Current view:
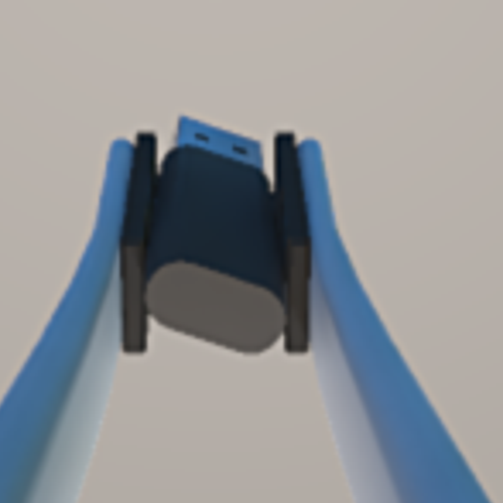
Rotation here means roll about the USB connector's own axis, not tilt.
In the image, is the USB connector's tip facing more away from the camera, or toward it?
Away
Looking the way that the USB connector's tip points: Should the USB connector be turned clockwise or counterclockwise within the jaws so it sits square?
Counterclockwise
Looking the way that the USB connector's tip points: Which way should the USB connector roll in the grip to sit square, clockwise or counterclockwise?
Counterclockwise
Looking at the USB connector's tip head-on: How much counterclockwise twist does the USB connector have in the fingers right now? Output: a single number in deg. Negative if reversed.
+19
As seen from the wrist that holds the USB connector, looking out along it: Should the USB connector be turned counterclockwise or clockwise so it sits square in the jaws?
Counterclockwise
